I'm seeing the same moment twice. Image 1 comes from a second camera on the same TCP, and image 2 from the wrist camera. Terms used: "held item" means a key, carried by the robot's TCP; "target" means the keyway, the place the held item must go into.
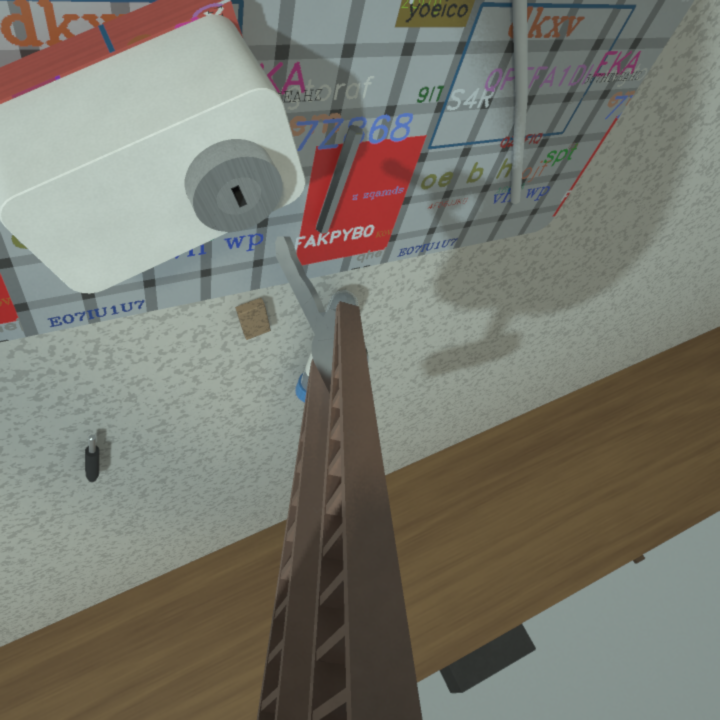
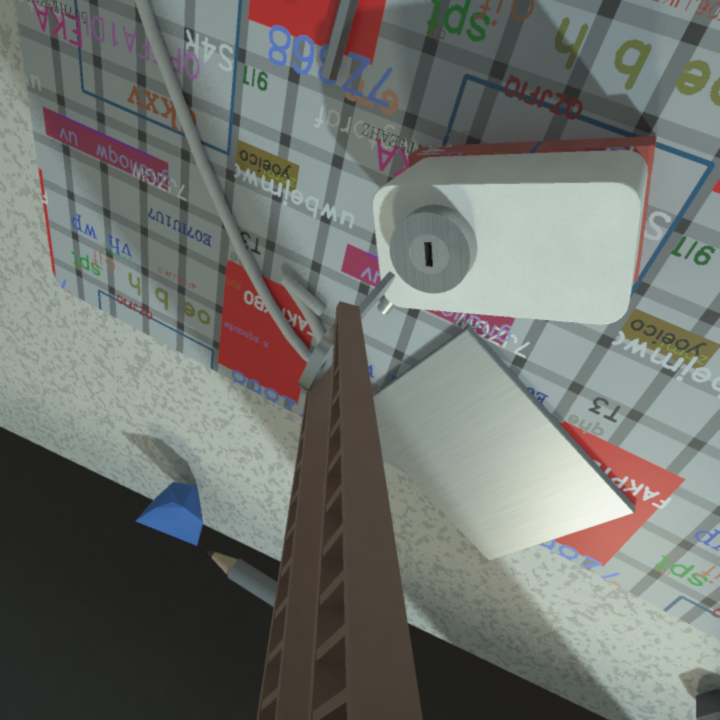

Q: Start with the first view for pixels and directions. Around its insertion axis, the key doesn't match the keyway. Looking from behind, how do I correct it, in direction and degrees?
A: Counter-clockwise by 32.5°
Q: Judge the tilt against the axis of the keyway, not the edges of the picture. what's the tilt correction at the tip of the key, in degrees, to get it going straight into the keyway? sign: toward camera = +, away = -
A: +2.2°
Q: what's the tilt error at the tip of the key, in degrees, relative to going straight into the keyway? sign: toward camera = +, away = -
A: -2.2°
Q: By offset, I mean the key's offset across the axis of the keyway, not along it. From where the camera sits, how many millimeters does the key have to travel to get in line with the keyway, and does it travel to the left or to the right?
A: 5 mm, to the left
